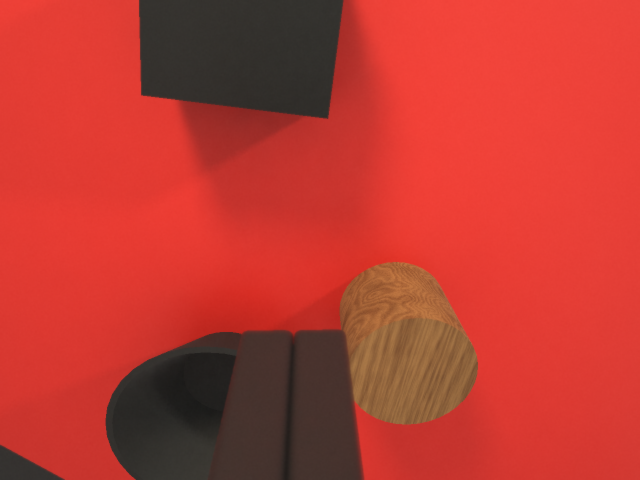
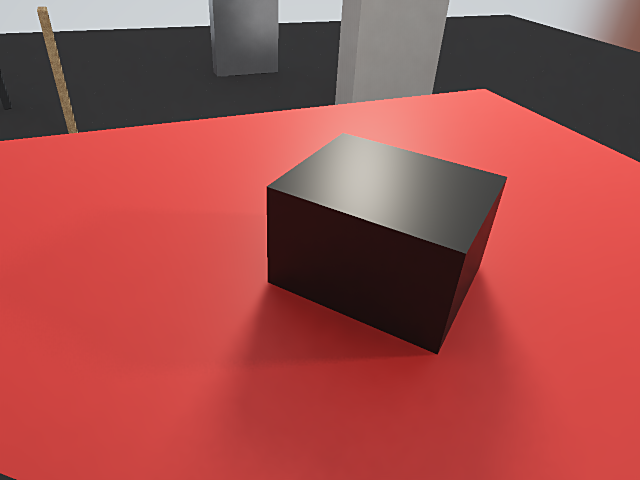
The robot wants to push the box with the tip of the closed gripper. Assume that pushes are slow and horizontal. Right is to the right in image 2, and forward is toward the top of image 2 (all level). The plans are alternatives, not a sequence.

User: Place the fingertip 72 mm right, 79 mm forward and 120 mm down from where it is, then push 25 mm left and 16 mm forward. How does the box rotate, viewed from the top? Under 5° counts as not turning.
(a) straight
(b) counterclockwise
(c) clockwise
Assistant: b

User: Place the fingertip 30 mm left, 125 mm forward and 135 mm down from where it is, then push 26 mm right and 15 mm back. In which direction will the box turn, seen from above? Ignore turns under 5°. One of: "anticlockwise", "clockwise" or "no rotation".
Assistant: clockwise

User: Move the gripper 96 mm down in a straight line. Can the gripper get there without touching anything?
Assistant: Yes.
